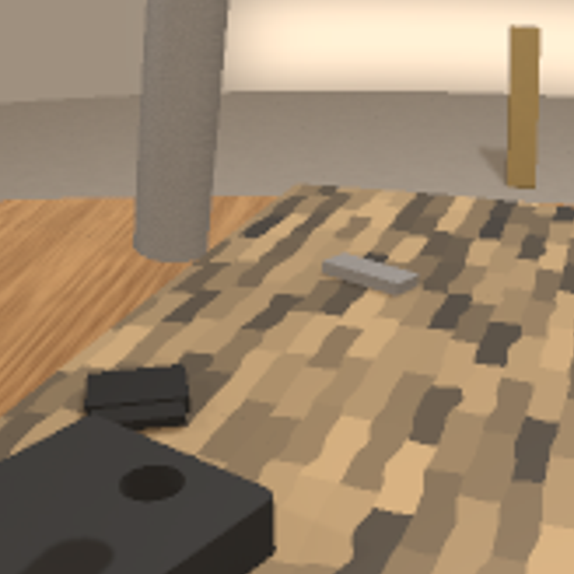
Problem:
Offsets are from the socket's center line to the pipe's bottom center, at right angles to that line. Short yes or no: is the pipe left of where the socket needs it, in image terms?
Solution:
No
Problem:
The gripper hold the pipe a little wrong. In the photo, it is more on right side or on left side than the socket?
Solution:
Right side
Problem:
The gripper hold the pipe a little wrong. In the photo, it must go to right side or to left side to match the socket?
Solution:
Left side
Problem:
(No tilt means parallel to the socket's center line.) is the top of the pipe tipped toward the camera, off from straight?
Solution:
yes
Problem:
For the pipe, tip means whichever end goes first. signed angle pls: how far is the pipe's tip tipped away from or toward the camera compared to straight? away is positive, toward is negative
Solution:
+6.6°
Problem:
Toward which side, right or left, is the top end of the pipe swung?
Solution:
right
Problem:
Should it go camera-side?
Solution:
No.
